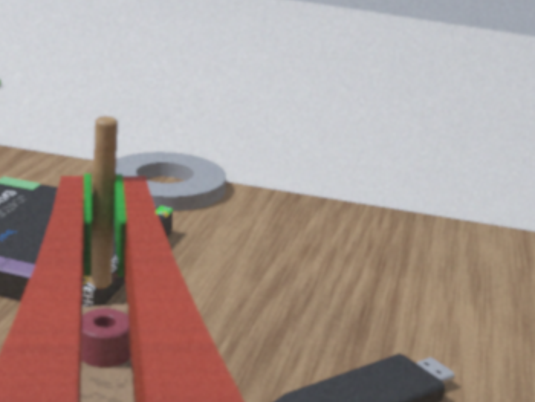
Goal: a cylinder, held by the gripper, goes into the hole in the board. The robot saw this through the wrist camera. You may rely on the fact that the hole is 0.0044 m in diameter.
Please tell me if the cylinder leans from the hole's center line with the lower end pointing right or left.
left

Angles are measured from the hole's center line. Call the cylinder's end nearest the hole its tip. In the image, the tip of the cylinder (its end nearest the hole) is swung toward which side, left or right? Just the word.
left

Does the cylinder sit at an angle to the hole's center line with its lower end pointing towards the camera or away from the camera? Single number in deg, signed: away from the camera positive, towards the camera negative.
-1

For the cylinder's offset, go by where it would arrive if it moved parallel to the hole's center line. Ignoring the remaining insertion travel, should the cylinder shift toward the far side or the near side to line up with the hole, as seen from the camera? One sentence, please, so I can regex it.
It should shift toward the far side.

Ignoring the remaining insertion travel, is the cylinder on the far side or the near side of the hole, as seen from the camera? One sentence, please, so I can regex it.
It is on the near side.

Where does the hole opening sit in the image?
(105, 320)

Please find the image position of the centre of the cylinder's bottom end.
(100, 283)

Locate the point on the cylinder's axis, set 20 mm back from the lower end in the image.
(104, 182)

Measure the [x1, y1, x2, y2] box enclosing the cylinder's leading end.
[91, 279, 108, 288]

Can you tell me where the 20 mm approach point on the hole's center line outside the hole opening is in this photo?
(105, 228)

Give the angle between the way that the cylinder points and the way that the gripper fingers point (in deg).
92

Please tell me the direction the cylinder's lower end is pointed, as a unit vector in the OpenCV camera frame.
[-0.05, 0.91, 0.41]

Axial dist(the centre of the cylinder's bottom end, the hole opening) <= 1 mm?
no

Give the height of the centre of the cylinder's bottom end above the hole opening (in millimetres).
11

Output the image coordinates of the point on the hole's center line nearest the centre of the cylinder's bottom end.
(105, 271)

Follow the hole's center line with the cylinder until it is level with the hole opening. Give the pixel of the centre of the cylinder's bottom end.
(100, 334)
